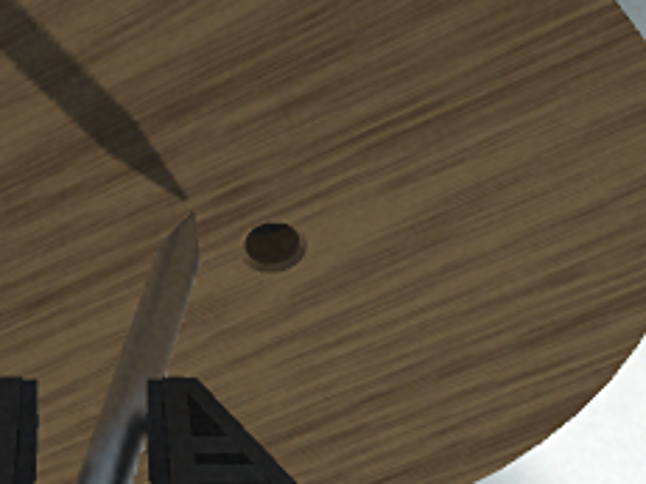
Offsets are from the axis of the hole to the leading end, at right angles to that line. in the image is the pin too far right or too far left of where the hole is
too far left

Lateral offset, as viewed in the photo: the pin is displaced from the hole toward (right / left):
Left

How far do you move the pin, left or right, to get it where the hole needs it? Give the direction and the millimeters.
8.9 mm right

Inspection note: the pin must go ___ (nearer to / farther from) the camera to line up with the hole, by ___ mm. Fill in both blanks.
Farther from, 7.9 mm

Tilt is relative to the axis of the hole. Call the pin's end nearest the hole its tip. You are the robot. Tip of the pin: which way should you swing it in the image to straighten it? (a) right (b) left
b
